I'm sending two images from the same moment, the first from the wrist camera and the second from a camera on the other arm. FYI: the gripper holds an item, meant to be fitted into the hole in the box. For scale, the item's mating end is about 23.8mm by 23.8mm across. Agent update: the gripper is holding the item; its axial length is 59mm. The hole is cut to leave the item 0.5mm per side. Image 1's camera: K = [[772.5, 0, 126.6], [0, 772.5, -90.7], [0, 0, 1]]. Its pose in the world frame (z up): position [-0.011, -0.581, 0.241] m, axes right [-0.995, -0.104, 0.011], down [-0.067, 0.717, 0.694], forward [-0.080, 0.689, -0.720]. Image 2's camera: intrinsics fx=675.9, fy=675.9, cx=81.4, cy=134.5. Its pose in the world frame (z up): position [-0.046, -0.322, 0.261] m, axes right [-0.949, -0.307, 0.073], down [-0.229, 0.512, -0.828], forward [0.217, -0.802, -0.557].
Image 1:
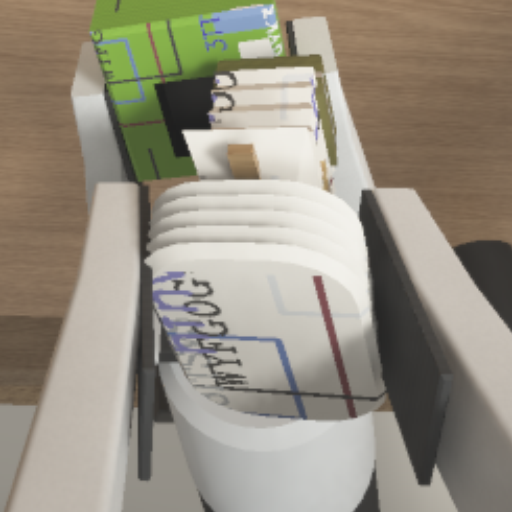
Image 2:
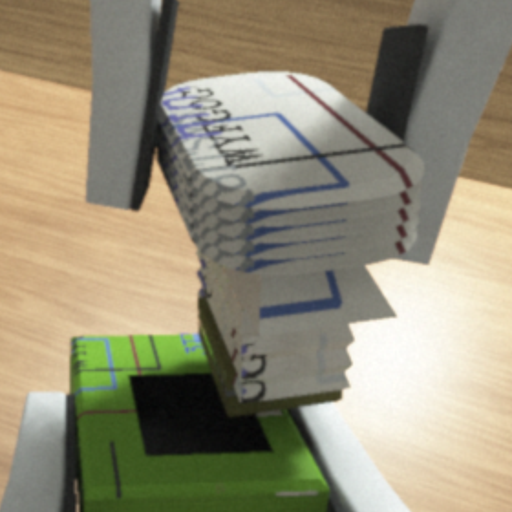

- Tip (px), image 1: (277, 91)
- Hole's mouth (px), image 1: (212, 115)
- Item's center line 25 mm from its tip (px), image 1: (273, 180)
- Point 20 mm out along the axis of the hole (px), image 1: (212, 176)
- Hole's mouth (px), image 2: (195, 410)
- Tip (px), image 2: (265, 370)
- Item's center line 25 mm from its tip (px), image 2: (267, 275)
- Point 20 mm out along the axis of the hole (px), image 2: (202, 325)
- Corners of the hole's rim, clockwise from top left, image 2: (128, 374), (236, 372), (273, 452), (145, 456)
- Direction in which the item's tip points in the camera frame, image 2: [0.10, 0.91, 0.40]
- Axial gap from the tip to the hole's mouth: 3 mm
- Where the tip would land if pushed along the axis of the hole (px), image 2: (264, 383)
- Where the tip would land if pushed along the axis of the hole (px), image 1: (276, 81)
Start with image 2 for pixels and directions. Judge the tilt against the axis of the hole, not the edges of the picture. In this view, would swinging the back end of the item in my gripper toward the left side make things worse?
Yes
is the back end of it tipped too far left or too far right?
left
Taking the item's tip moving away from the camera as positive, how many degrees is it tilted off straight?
9°
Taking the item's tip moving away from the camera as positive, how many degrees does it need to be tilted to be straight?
-9°
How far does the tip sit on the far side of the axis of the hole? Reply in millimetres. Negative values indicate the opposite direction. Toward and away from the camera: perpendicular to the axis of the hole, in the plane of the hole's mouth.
13
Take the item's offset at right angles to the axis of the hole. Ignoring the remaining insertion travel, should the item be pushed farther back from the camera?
No.
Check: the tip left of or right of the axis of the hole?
Right
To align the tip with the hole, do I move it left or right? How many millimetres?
14 mm left
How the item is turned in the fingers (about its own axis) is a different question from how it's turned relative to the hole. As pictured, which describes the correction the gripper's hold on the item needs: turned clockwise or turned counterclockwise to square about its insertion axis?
It needs to be turned clockwise.
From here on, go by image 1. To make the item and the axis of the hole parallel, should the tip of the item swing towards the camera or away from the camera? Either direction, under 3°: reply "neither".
Away
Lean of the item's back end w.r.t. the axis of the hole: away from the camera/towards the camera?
Away
